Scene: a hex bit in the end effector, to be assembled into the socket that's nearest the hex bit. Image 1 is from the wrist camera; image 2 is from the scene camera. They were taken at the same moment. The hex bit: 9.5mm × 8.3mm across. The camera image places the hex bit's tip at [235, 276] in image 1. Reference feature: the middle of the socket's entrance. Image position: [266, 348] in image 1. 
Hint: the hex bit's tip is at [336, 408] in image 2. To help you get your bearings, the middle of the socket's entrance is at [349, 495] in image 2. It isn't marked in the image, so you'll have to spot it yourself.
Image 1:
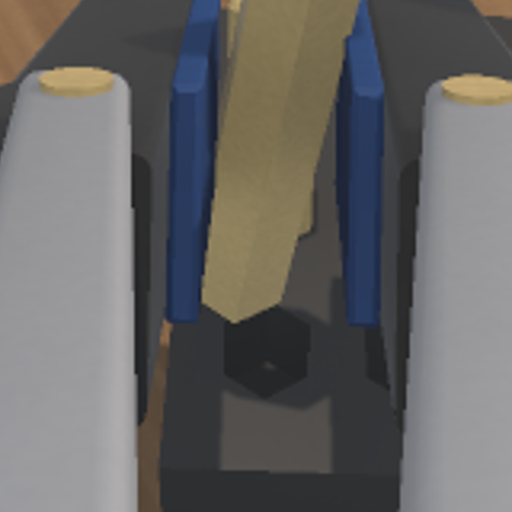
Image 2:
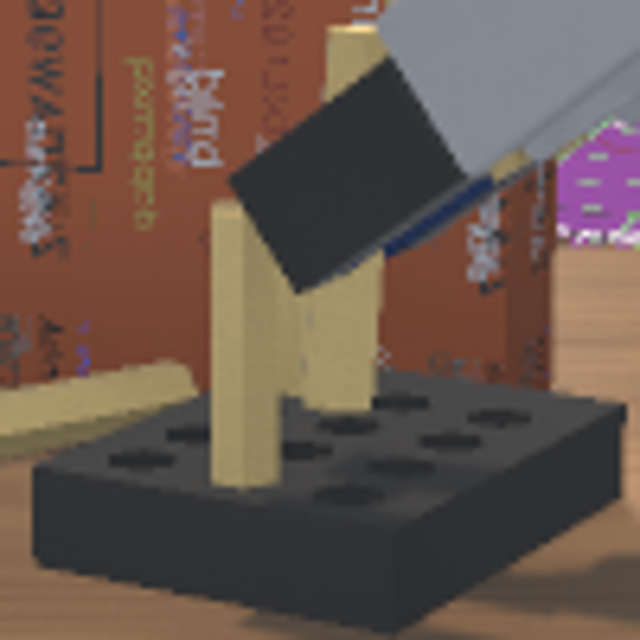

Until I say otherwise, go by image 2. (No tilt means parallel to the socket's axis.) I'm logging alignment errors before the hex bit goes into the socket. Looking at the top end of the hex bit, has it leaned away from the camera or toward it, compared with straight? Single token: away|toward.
away

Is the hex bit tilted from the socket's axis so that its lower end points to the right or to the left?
left

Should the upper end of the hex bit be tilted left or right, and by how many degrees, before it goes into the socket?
Left, 4 degrees

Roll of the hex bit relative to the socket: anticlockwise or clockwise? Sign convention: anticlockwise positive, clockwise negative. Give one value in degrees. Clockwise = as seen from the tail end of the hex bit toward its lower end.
1

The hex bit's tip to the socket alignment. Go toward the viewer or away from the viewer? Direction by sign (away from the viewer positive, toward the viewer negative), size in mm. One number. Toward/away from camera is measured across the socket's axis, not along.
2.5

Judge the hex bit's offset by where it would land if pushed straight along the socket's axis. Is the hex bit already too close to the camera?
Yes

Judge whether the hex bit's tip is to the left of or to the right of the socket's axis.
left

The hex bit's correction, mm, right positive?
1.6 mm
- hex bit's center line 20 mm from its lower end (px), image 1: [265, 147]
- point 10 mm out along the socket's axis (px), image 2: [350, 416]
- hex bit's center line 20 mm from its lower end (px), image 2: [348, 244]
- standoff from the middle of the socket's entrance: 11.7 mm
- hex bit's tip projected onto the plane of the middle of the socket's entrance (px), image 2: [336, 500]
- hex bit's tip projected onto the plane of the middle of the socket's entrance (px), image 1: [235, 345]
